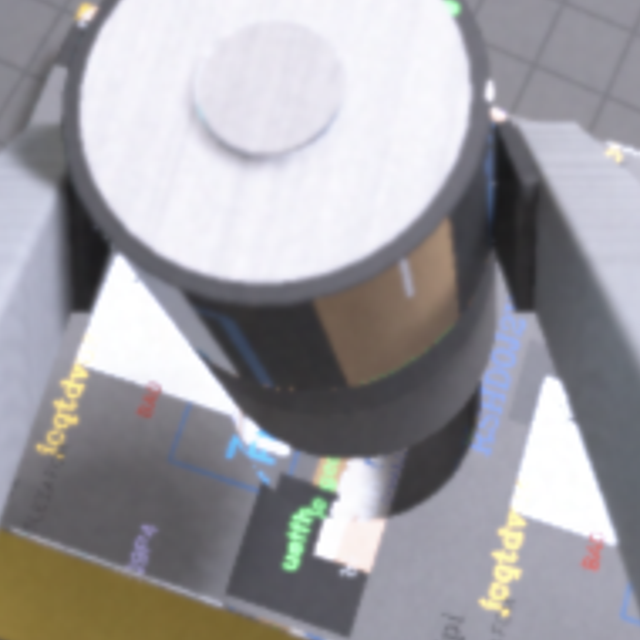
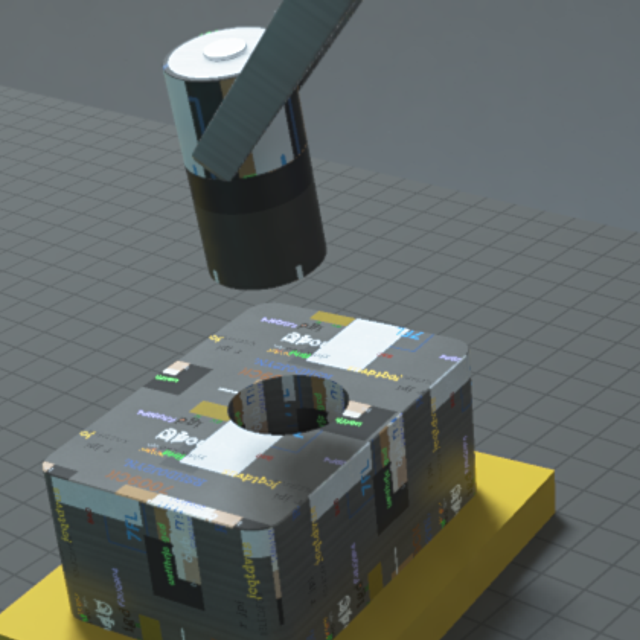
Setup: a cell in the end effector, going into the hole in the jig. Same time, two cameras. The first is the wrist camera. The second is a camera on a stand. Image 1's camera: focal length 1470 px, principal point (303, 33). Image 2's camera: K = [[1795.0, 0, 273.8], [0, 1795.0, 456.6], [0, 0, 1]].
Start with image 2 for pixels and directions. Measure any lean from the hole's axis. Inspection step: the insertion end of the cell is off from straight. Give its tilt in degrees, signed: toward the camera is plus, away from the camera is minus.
-4°

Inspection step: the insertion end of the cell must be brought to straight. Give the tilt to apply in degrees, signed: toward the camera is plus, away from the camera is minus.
4°

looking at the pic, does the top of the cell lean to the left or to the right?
left

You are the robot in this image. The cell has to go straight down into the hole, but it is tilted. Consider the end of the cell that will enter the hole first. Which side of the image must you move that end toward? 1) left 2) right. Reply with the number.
1

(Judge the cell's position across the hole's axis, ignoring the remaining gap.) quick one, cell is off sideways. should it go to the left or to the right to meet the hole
to the right
